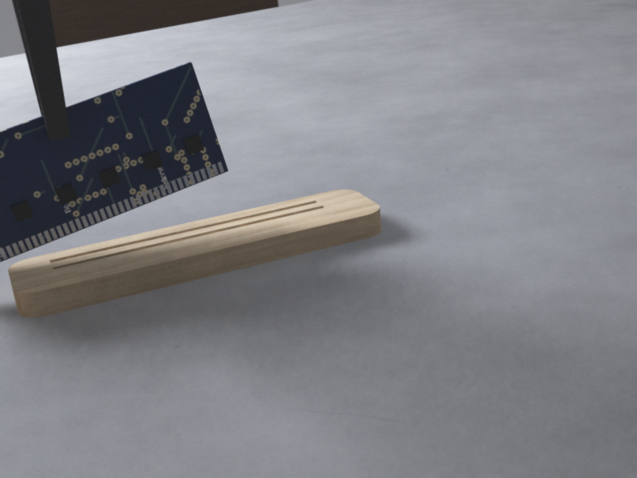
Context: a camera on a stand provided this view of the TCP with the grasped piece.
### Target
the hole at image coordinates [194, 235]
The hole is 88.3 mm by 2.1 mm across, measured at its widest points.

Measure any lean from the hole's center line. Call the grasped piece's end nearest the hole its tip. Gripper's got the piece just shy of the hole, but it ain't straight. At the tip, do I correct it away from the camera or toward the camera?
Toward
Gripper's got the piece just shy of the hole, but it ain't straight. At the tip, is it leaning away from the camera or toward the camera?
Away
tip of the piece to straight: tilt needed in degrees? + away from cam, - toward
-1.5°
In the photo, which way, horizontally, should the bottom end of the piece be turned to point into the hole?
Left
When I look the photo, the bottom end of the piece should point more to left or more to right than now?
left
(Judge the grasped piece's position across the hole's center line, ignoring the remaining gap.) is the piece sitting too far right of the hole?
no
